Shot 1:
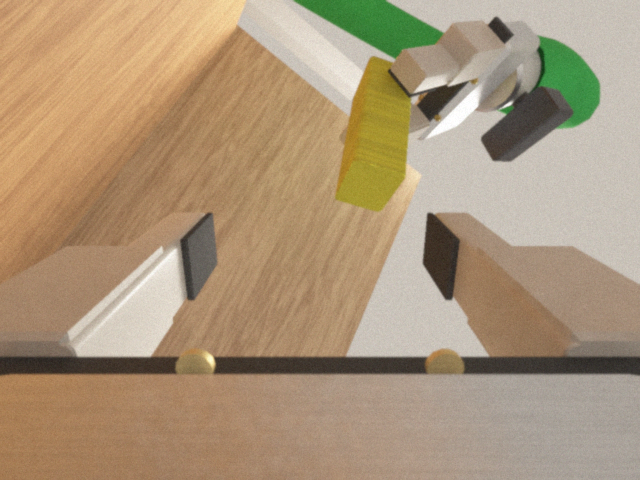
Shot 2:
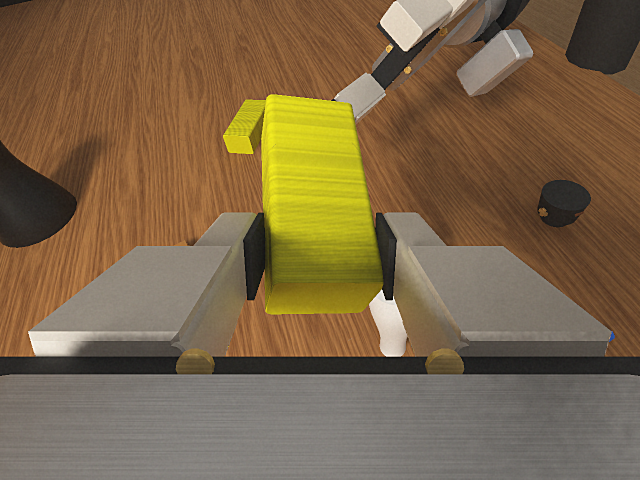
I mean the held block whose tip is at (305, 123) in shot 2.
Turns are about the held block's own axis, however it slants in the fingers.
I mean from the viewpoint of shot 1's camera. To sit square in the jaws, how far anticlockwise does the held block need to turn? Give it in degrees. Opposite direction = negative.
-12

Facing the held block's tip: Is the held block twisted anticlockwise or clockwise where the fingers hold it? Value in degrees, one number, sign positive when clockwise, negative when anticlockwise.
-12

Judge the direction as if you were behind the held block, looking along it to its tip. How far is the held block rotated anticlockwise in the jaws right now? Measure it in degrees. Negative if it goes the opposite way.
-12
